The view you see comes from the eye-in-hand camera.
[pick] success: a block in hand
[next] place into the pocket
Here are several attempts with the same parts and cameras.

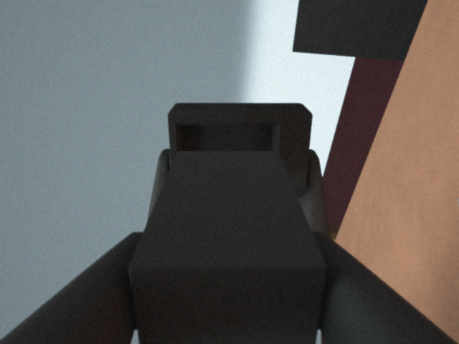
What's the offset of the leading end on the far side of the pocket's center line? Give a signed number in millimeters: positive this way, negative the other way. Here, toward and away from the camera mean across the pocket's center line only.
0.0

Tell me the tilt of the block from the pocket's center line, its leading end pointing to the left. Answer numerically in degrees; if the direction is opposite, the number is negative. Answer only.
0

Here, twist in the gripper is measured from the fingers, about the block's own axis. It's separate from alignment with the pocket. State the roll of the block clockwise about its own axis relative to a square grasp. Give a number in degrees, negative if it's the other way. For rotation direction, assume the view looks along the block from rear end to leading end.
0

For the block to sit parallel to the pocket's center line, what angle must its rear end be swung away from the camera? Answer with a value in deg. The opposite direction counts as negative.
0

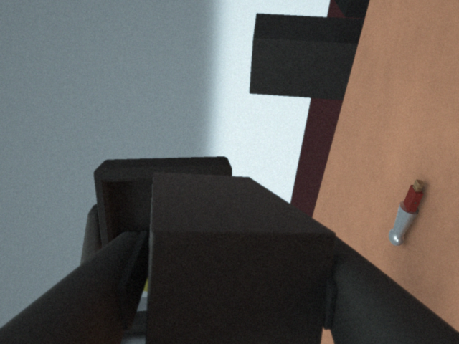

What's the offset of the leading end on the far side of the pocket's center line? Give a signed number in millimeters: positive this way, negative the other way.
-18.3

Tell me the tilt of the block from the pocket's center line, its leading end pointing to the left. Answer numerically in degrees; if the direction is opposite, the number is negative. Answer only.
5

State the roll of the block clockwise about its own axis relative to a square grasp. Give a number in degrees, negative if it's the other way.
5

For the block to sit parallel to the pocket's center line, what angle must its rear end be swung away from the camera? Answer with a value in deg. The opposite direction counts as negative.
7

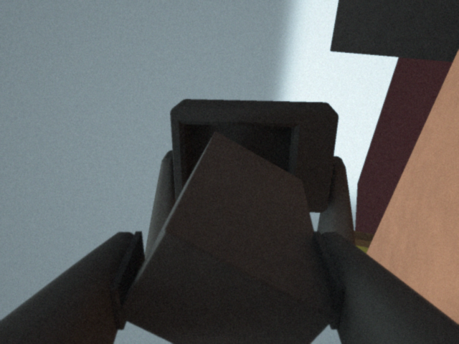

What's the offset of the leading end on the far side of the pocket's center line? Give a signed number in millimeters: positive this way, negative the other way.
4.9

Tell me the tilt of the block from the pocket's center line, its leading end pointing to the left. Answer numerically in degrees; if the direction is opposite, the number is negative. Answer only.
0

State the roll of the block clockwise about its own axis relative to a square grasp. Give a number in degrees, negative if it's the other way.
29

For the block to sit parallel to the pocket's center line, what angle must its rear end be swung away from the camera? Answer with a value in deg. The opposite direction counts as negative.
0
